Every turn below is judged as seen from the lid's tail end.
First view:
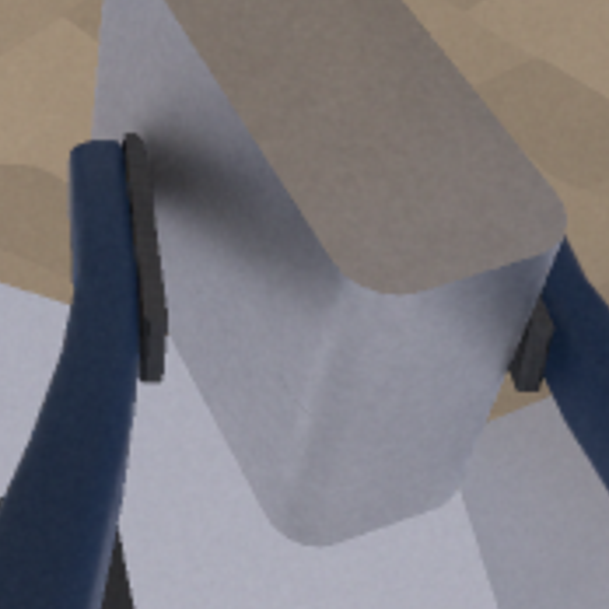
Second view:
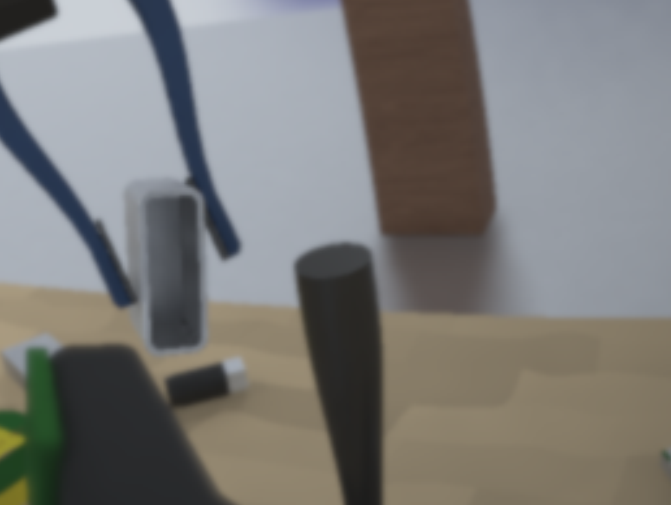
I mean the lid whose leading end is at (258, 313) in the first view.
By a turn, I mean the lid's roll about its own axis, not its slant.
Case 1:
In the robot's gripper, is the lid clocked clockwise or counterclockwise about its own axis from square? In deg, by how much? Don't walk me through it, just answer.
Counterclockwise, 21.3°

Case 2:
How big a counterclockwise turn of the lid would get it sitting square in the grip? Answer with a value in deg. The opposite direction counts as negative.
-21.3
